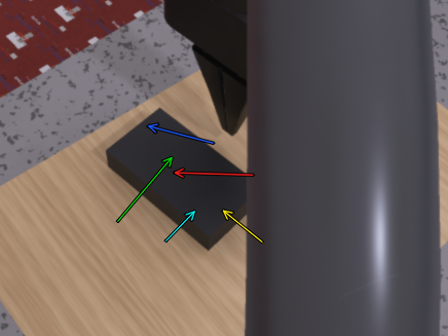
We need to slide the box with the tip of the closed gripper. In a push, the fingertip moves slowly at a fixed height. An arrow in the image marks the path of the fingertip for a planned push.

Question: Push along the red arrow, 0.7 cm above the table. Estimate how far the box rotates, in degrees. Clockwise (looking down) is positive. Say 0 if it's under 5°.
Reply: 0
